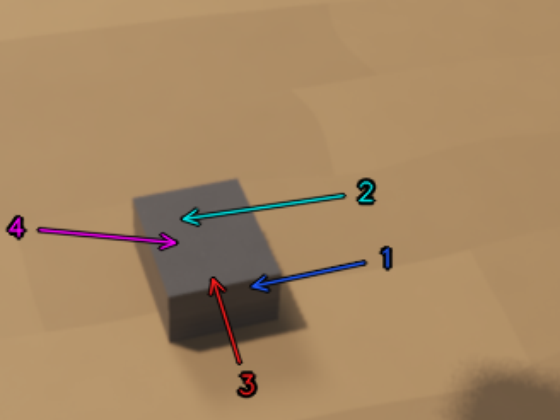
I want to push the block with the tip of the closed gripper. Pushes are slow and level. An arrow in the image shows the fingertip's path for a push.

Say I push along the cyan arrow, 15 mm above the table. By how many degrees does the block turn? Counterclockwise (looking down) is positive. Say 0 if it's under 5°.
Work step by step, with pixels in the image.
The push goes from (343, 195) to (183, 219).
In the image, it goes mostly left.
The center of mass is at (204, 258). Projected to the push's height, it's at (204, 250).
The push's line passes above the center of mass.
Pushing left, above the center of mass, turns it counterclockwise.
Answer: 55
